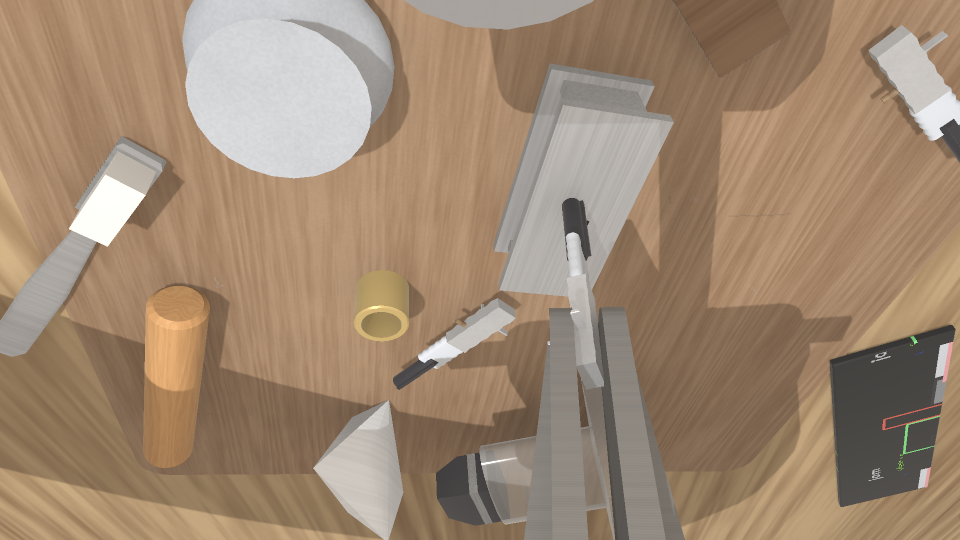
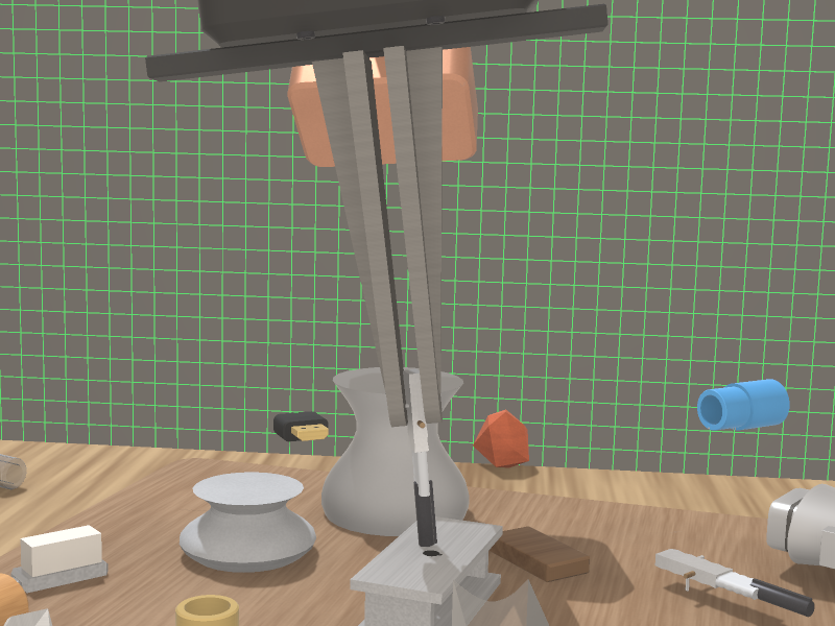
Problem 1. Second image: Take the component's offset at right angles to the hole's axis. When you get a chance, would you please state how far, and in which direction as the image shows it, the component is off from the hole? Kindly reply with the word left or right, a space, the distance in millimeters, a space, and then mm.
left 1.3 mm

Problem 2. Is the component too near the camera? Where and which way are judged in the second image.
No

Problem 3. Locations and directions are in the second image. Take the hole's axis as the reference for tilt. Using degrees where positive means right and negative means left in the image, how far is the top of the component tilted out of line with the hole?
-6°

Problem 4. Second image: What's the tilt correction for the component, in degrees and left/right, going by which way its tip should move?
6° left

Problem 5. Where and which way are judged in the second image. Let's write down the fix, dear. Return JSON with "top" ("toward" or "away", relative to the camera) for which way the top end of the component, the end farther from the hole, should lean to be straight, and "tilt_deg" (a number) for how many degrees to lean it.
{"top": "toward", "tilt_deg": 2}

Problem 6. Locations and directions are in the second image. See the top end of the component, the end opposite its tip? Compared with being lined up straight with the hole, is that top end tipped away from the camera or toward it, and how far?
Away from the camera, 2 degrees.

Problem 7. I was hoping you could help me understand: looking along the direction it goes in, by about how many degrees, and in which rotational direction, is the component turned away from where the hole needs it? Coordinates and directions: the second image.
33° counterclockwise

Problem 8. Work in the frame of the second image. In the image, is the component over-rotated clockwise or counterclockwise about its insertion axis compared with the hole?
counterclockwise
